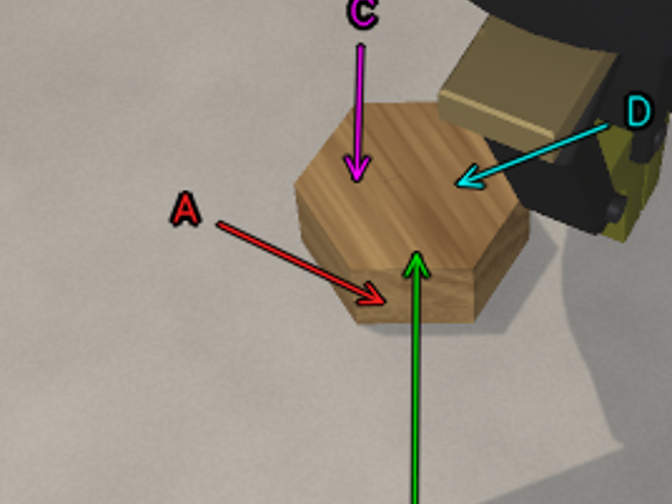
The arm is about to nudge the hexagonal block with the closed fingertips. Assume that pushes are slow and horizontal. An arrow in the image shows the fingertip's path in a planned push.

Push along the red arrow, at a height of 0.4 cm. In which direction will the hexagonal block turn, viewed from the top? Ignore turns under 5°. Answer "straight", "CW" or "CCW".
CCW
